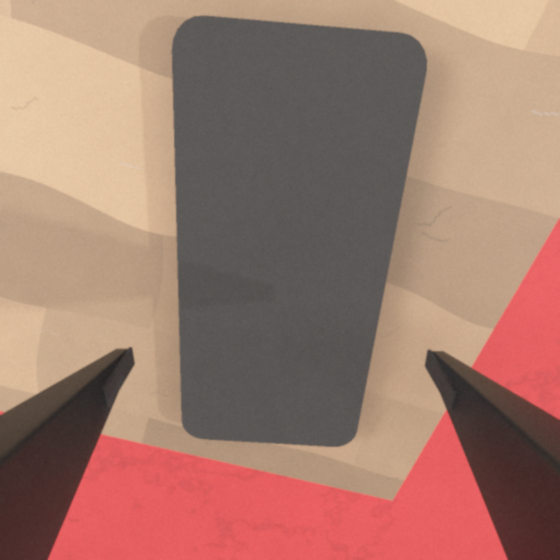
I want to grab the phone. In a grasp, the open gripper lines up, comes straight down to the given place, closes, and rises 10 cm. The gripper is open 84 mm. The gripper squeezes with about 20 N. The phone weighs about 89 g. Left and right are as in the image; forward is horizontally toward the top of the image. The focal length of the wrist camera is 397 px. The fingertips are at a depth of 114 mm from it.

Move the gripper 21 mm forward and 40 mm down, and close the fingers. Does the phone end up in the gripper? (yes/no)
yes
